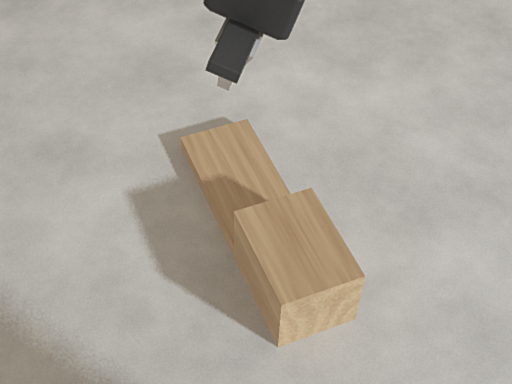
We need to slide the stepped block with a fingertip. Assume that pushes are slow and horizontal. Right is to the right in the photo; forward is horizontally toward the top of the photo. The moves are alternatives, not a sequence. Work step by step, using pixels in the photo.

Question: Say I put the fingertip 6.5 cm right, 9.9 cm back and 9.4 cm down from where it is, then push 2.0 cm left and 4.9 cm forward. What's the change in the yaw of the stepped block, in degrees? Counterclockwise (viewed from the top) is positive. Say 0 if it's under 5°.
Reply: Center of mass: [279, 241]
Path: [359, 372] to [312, 286]
The line of the push goes through the center of mass.
That leaves almost no lever to turn it.
Answer: 0

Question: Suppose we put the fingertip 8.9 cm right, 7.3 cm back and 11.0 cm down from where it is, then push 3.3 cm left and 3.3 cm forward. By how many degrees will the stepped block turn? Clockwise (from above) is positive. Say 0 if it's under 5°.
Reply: Center of mass: [279, 241]
Path: [397, 343] to [329, 288]
Looking along the push, its line passes 0.2 cm left of the center of mass.
That leaves almost no lever to turn it.
Answer: 0

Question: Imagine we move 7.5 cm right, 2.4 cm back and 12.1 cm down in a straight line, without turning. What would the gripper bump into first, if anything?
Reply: Path of the gripper's tip: [225, 81] to [360, 275]
Height above the table: 12.3 cm to 0.2 cm
After 9.8 cm, a finger hits the stepped block at [327, 222].
Answer: The stepped block
